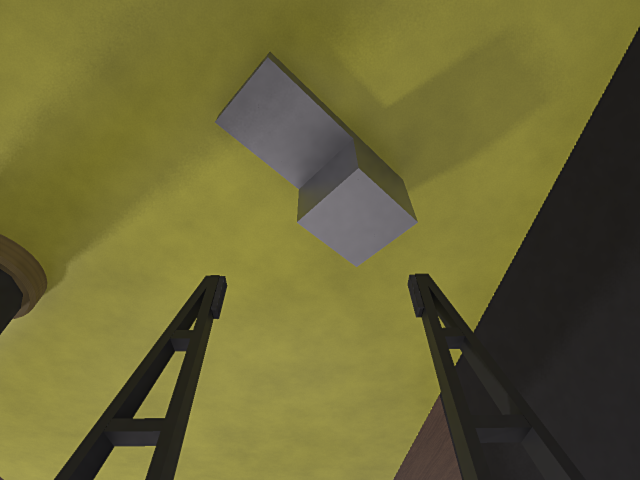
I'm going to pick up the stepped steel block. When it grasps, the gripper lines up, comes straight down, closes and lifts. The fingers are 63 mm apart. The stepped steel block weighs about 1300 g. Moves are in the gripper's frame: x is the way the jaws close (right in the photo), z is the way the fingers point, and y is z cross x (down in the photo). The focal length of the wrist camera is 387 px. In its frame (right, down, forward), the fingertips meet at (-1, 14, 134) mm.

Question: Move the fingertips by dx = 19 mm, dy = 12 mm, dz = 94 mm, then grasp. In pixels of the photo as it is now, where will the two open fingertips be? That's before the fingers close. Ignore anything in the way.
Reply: (293, 175) and (406, 174)

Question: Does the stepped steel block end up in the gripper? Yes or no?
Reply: No

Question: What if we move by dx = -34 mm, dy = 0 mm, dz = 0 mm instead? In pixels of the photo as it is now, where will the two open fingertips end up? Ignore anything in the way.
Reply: (129, 280) and (311, 279)

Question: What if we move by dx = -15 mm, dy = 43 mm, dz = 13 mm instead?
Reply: (212, 328) and (355, 327)

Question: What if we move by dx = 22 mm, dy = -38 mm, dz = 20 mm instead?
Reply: (286, 152) and (478, 152)

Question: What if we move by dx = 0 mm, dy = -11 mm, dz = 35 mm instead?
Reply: (238, 199) and (395, 198)
